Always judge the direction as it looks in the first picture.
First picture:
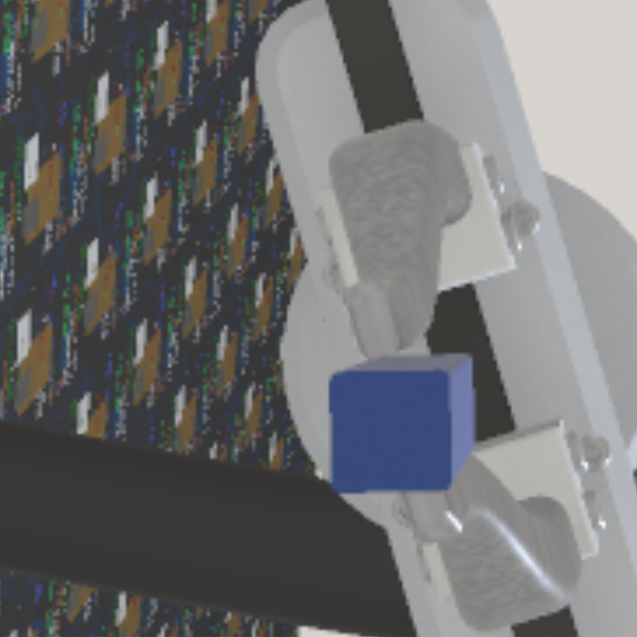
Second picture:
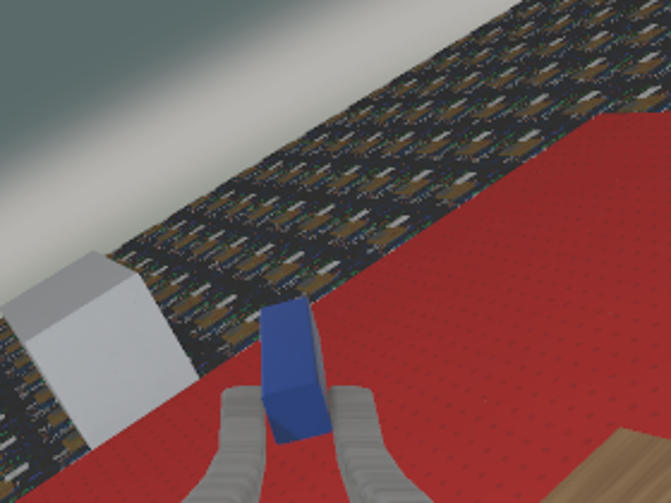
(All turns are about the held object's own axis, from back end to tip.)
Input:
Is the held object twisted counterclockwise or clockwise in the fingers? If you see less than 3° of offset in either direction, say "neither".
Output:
Clockwise

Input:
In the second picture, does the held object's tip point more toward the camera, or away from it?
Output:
Away

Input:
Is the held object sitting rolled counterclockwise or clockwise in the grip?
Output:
Clockwise
